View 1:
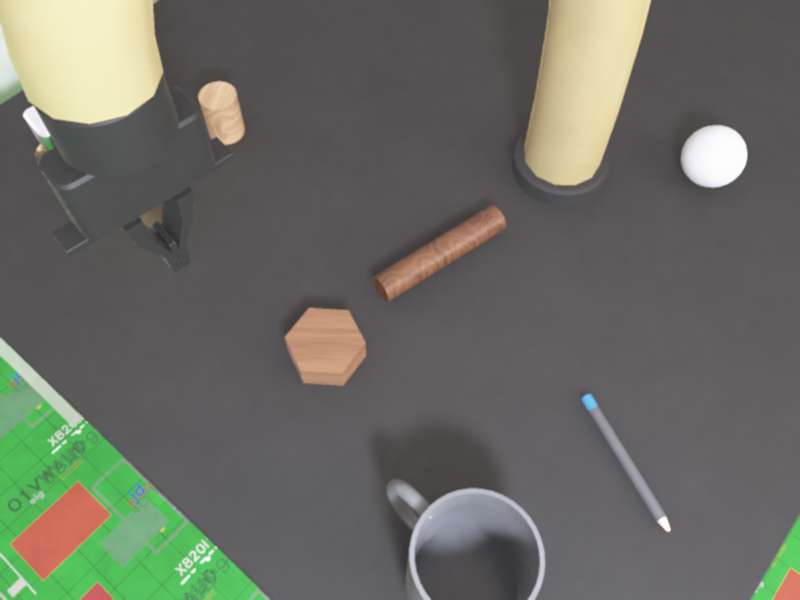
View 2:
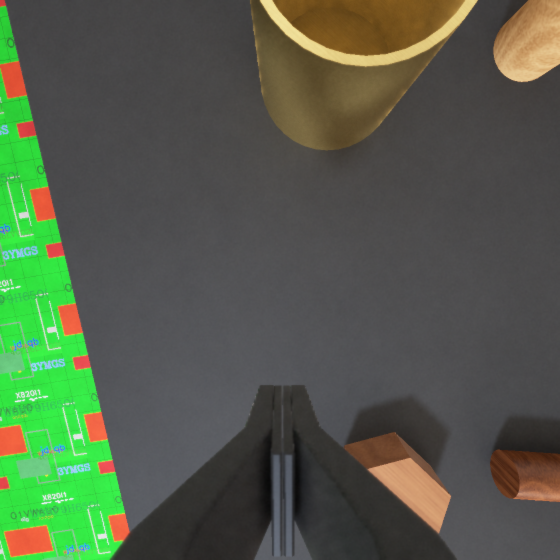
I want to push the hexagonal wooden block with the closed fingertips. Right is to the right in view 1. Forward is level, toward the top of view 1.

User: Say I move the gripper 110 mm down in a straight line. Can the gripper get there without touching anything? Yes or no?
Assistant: No
